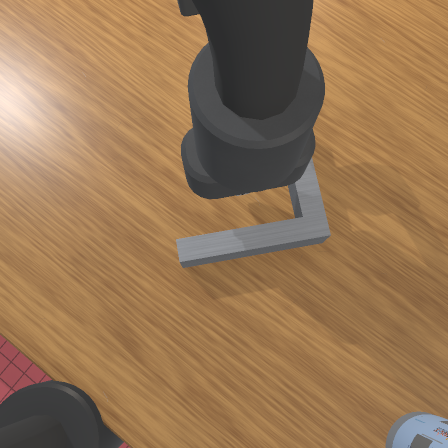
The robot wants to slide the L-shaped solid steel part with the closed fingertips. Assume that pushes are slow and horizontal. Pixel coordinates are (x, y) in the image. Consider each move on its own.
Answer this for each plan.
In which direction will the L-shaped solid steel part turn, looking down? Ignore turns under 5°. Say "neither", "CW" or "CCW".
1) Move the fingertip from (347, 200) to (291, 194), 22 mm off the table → CCW
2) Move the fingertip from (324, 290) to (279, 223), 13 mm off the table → neither
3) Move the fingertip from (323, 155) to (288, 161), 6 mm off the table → CCW
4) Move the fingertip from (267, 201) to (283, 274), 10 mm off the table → neither
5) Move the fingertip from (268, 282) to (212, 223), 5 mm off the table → CW
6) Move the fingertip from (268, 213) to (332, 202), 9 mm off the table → neither
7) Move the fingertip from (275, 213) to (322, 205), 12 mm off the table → neither
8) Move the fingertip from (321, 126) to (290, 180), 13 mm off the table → CCW
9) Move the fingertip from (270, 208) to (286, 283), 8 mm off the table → neither
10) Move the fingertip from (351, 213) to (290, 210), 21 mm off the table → neither
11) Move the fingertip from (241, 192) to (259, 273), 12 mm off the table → CCW
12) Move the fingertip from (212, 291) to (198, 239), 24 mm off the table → CW
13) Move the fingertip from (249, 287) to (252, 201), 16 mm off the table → CW
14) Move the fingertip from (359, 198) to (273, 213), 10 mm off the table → neither
